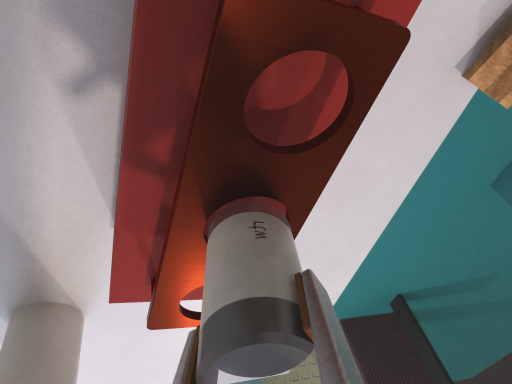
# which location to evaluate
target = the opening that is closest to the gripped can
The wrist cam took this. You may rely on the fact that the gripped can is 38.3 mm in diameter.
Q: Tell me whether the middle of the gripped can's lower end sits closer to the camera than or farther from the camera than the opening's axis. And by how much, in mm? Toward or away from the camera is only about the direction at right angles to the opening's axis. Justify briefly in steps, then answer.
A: Leading end at [249, 234], opening at [247, 228]
Gap along the axis ≈ 5.4 mm
Pushed straight in, it lands at [247, 225]
Its miss has a component of 2.6 px closer to the camera
Scale that way ≈ 1.33 px/mm
Offset = 2.6 / 1.33 = 2.0 mm
=> Closer, 2.0 mm
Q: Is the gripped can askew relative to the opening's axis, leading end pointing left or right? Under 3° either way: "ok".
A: Right
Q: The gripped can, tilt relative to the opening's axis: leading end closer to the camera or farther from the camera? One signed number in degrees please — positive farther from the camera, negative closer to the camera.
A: 17
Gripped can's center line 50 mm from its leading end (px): [257, 319]
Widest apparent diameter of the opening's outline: 88 px
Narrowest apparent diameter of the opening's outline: 56 px
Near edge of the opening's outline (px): [239, 198]
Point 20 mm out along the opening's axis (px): [257, 262]
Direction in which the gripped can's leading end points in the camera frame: [-0.07, -0.48, 0.87]
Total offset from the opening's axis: 2.0 mm
